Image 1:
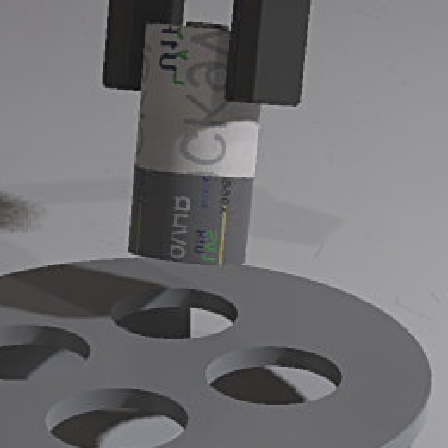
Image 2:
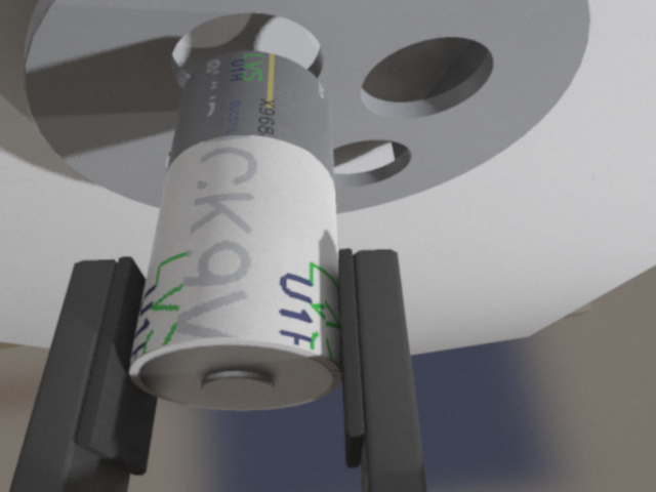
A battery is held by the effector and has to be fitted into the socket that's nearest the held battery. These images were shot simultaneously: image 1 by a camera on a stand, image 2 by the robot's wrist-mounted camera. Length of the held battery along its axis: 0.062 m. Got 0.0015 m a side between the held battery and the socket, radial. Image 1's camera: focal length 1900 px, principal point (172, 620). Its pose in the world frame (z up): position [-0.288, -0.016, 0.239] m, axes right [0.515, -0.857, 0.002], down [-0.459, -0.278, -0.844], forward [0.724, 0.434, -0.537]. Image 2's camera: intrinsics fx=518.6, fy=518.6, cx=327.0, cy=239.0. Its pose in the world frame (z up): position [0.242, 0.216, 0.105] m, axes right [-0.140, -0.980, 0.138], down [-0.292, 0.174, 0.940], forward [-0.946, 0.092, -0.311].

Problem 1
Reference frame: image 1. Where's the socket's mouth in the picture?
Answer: (174, 313)
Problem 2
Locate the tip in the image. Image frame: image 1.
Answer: (186, 257)
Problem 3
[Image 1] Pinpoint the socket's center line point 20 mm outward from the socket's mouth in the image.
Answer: (174, 245)
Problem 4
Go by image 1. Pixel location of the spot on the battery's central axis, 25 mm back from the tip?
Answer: (194, 165)
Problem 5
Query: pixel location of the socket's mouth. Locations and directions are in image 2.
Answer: (249, 67)
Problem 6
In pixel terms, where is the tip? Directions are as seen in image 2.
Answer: (257, 113)
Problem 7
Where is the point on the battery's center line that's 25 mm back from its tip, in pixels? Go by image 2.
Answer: (251, 201)
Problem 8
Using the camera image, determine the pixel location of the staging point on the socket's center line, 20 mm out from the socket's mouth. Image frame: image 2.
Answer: (257, 141)
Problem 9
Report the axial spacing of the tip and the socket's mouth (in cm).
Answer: 1.54
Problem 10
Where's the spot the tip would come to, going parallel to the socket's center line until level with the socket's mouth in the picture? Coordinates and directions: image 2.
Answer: (250, 55)
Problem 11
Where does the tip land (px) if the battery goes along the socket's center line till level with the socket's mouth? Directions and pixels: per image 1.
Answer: (186, 309)
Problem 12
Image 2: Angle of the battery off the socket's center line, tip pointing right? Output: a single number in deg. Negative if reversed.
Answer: 7
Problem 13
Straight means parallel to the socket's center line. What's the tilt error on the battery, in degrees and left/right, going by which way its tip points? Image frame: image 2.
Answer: 7° right
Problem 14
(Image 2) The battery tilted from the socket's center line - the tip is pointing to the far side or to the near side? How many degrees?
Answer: 15 degrees to the far side
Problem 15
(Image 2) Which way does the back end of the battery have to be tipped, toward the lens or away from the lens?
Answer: Away from the lens
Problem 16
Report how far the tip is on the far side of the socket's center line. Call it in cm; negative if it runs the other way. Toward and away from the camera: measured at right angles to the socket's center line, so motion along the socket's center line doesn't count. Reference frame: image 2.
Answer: -0.44
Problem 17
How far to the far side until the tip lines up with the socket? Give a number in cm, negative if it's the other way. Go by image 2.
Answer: 0.44
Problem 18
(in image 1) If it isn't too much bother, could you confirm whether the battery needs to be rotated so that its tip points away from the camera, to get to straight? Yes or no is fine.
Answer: Yes
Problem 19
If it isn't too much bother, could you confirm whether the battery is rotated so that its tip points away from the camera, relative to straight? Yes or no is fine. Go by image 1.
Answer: No
